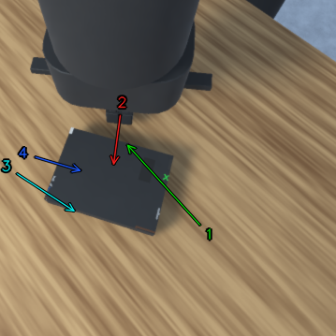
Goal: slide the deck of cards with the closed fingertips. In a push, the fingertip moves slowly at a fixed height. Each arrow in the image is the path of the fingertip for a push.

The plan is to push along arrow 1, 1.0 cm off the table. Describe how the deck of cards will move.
It slides, and turns counterclockwise by about 40° (seen from above).
